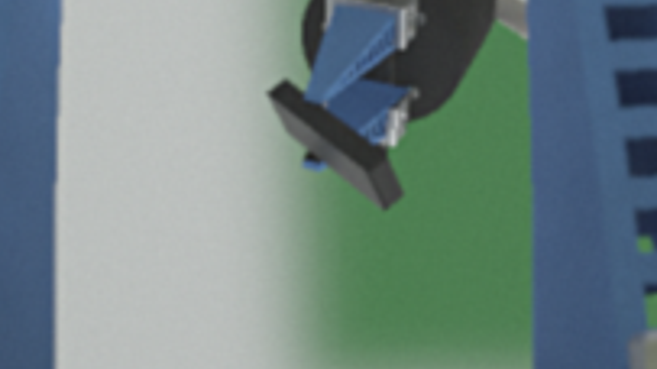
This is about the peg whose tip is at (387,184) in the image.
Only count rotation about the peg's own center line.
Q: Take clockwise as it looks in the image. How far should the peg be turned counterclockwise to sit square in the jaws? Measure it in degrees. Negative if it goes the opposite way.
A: -26
